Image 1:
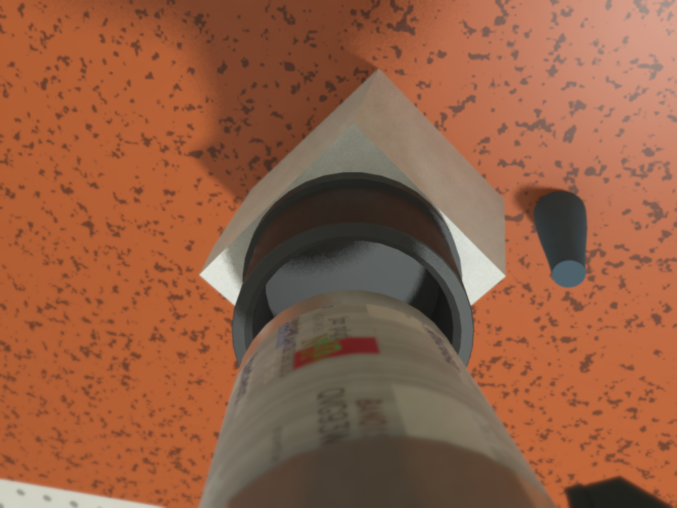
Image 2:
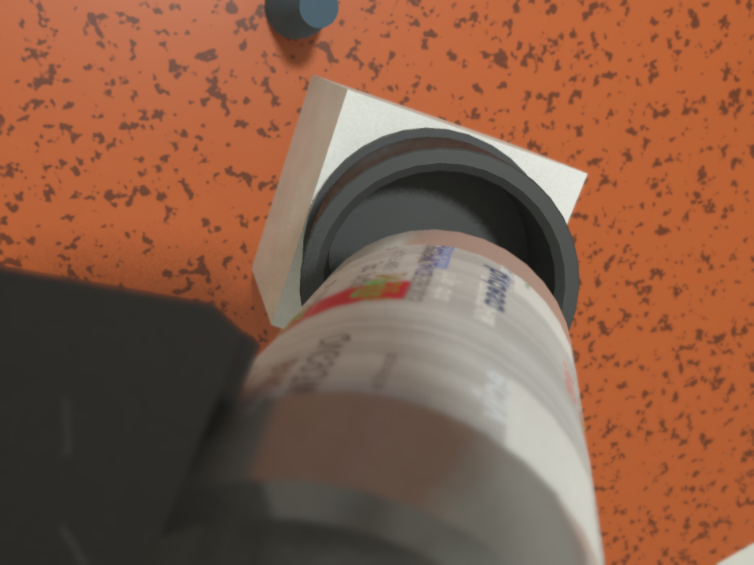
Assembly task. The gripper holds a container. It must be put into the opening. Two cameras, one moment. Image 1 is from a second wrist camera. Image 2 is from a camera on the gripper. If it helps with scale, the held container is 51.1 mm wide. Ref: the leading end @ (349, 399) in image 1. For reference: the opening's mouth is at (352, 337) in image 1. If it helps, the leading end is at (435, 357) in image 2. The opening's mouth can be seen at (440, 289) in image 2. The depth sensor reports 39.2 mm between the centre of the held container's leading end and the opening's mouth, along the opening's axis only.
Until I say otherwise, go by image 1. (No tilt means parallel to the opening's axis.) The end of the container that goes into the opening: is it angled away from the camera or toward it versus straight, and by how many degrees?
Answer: Away from the camera, 11°

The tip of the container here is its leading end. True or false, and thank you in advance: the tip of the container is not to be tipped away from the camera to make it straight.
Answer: True

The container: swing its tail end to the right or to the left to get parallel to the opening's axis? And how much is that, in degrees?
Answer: 3 deg left

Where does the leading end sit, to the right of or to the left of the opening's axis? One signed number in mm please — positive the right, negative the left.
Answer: -0.8

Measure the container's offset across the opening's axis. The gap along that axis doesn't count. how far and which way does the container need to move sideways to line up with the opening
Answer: 0.8 mm right

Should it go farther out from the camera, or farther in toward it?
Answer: Farther out from the camera, 5.4 mm.

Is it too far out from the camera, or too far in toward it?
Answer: Too far in toward the camera, 5.4 mm.
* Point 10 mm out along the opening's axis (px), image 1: (352, 355)
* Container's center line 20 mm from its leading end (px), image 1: (355, 439)
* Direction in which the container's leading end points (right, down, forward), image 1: [-0.04, -0.18, 0.98]
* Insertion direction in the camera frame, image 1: [0.01, -0.36, 0.93]
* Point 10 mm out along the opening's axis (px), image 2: (444, 300)
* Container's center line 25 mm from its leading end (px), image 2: (418, 413)
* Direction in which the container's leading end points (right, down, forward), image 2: [0.18, -0.28, 0.94]
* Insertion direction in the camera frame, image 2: [-0.02, -0.25, 0.97]
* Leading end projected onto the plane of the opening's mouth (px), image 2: (421, 302)
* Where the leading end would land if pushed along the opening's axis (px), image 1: (349, 320)

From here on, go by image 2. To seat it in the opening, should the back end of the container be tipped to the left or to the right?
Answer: right

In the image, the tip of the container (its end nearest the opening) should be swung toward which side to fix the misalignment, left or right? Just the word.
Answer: left
